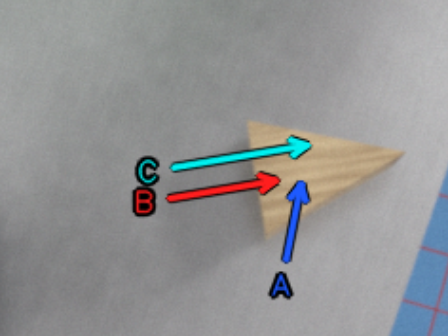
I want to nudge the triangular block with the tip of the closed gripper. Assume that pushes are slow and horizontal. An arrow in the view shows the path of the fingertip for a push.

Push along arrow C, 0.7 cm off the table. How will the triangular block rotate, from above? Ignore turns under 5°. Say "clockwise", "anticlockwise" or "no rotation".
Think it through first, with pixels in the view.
The push goes from [173, 167] to [307, 145].
In the view, it goes mostly right.
The center of mass is at [304, 175]. Projected to the push's height, it's at [302, 179].
The push's line passes above the center of mass.
Pushing right, above the center of mass, turns it clockwise.
Answer: clockwise
